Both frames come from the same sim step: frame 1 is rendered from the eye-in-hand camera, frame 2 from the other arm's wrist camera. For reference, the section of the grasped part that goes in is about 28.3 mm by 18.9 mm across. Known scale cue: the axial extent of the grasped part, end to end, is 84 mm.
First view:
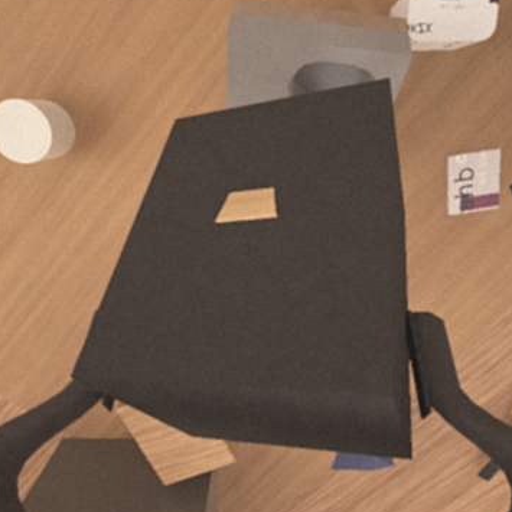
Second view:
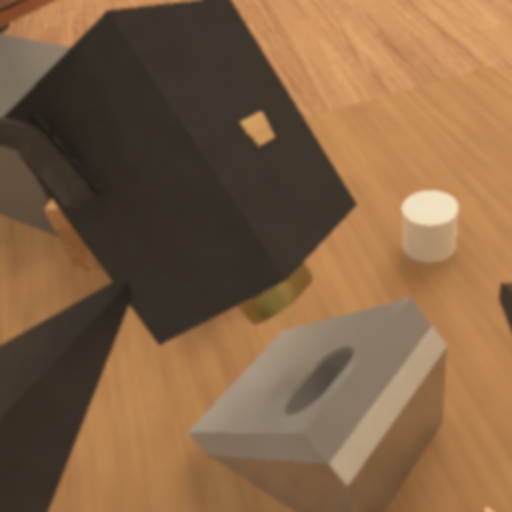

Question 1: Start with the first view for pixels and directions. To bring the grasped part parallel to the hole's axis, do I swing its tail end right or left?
right
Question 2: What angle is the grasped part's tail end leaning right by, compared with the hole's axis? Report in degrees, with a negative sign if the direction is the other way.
-5
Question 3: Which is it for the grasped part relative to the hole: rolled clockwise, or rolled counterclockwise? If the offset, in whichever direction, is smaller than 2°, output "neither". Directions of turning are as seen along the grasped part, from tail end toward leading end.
counterclockwise
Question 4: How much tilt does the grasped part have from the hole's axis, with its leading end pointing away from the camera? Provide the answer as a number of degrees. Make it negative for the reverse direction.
2
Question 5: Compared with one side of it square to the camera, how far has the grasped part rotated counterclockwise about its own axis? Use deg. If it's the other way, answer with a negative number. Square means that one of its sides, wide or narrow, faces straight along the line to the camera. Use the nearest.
22
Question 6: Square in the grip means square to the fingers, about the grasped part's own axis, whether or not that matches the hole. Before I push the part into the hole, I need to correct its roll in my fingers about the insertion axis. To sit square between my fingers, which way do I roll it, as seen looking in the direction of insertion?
Clockwise
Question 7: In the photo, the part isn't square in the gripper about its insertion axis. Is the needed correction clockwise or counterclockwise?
Clockwise
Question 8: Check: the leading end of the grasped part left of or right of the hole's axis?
left
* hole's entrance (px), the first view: [332, 91]
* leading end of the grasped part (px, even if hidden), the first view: [302, 144]
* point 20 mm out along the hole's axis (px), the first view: [333, 131]
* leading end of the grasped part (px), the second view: [283, 300]
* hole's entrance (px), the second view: [317, 379]
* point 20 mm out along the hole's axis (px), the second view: [277, 331]
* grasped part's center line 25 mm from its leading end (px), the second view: [238, 232]
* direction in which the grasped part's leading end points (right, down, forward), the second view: [0.54, 0.82, 0.21]
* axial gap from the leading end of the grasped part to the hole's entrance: 24.7 mm
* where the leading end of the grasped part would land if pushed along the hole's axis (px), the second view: [331, 359]
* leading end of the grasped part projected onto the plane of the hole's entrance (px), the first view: [303, 92]
